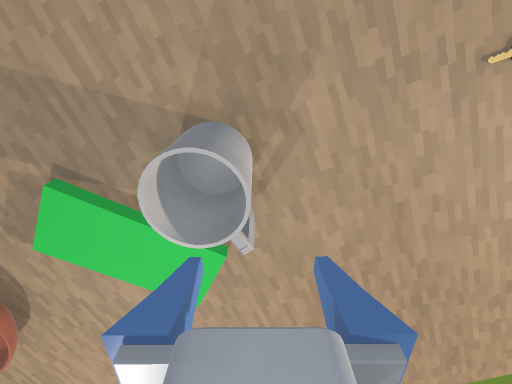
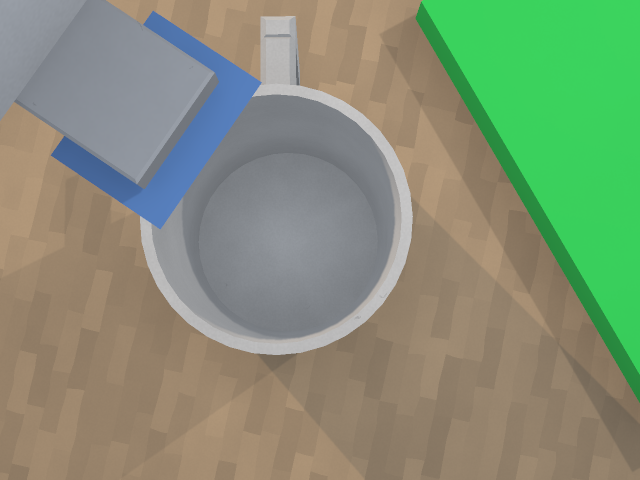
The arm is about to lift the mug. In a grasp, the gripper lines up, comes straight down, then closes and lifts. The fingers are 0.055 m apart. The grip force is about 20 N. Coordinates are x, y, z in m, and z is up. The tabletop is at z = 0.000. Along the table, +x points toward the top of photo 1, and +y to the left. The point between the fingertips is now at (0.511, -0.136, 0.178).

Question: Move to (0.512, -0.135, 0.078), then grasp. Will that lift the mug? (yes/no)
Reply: yes

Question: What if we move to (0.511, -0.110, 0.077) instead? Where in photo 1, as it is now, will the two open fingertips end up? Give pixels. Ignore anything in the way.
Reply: (193, 183) and (258, 182)

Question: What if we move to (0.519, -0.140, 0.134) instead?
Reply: (221, 208) and (308, 207)

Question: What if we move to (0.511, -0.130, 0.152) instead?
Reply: (201, 233) and (295, 233)

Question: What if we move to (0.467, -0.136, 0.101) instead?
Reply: (224, 244) and (290, 243)
